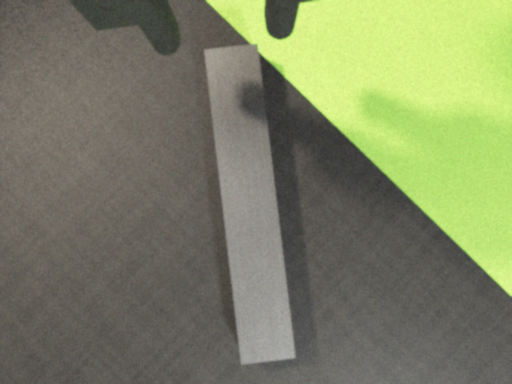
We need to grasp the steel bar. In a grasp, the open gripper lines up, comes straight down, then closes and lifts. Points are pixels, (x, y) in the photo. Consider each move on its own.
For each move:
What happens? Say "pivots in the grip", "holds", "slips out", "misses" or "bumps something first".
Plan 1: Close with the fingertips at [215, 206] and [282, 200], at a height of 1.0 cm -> holds
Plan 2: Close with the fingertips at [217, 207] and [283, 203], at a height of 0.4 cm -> holds
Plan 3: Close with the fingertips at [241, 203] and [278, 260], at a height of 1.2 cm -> bumps something first
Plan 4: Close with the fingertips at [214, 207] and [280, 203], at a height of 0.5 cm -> holds
